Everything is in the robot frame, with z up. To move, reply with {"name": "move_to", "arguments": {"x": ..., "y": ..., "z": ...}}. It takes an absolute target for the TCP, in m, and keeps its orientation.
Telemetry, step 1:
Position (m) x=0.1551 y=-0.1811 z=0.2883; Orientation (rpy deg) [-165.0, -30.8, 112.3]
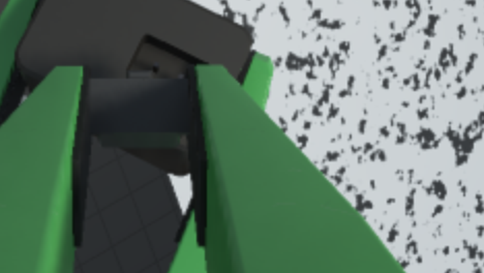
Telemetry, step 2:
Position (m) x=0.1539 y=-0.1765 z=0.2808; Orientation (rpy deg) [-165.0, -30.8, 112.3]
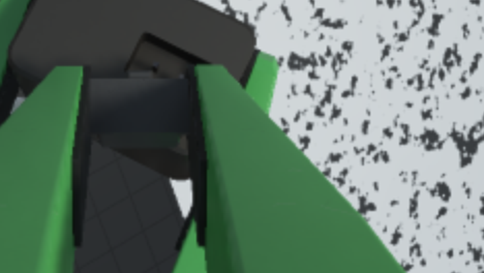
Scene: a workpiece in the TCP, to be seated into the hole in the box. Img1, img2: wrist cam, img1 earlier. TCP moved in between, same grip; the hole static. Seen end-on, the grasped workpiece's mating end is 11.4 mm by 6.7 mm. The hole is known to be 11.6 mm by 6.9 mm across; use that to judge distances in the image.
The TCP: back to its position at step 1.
{"name": "move_to", "arguments": {"x": 0.1551, "y": -0.1811, "z": 0.2883}}

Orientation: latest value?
[-165.0, -30.8, 112.3]
